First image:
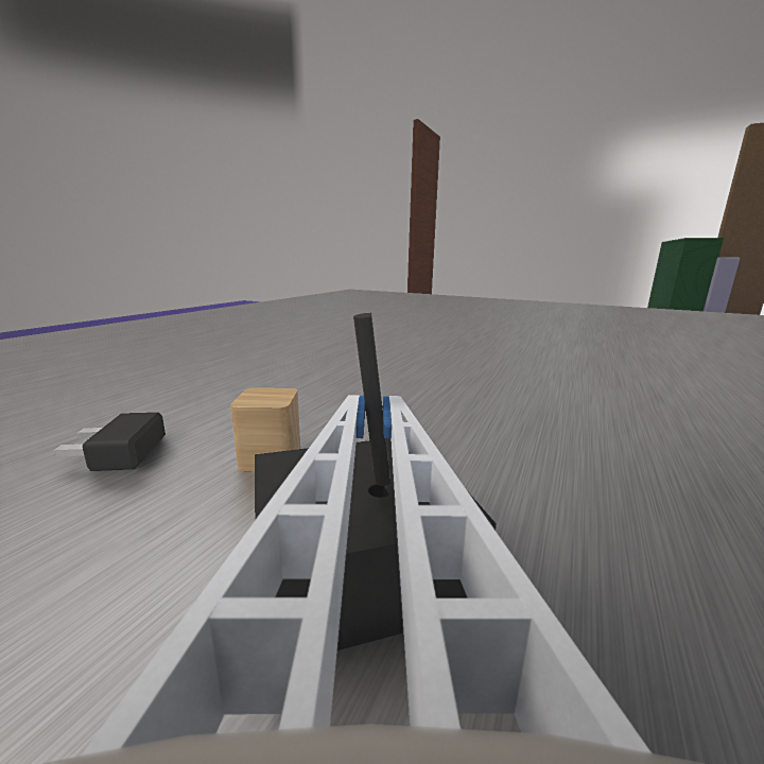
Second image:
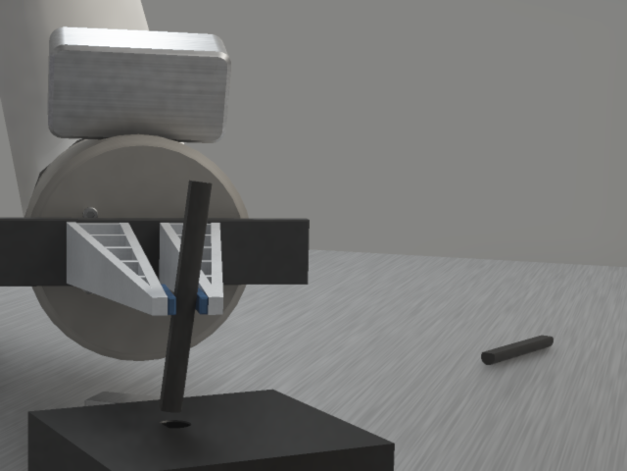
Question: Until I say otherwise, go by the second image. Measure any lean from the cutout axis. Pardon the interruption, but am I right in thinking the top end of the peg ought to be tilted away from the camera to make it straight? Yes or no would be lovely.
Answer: No
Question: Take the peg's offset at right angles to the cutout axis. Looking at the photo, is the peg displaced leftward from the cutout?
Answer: Yes
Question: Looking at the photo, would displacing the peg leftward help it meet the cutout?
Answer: No
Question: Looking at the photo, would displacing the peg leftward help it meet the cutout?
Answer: No
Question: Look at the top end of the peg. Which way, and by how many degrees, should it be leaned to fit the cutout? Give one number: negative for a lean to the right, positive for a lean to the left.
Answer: +7°
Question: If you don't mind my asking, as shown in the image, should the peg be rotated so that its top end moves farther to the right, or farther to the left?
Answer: Its top end should move 7° farther to the left.
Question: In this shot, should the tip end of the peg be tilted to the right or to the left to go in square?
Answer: It should be tilted to the right.
